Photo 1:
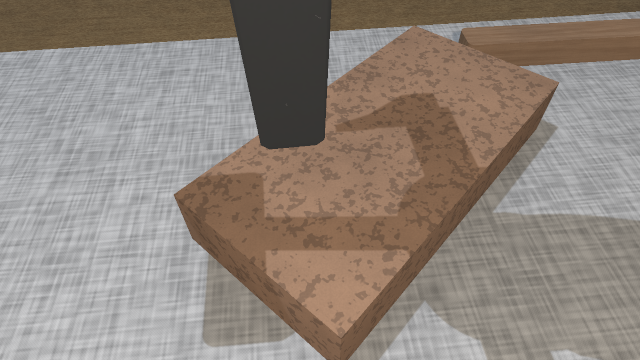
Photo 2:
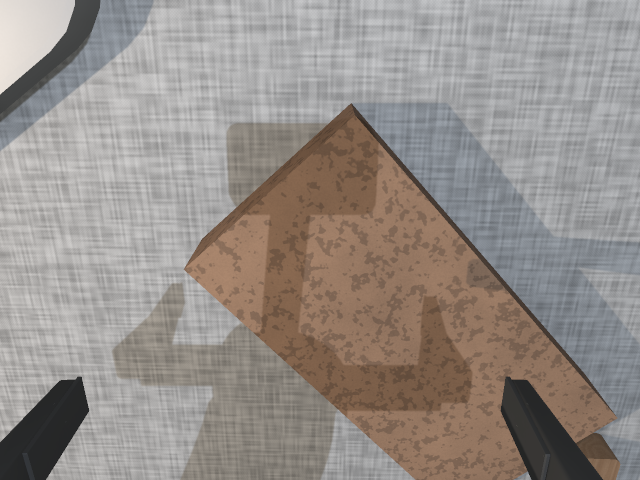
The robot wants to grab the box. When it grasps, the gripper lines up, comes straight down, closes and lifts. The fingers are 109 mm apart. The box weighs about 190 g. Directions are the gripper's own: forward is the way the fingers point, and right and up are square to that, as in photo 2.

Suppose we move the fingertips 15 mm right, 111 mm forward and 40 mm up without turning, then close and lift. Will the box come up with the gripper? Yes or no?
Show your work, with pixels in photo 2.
Open fingertips: (214, 150) and (467, 148)
Their height above the table: 27 mm
Way in: clear.
The fingers overlap it by 10 mm from their tips.
They meet a corner or a slope.
That's too steep for friction to hold.
Answer: No

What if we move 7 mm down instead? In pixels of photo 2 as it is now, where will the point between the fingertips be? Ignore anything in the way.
(293, 414)

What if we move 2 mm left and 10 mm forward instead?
(286, 371)

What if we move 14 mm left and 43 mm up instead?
(228, 242)
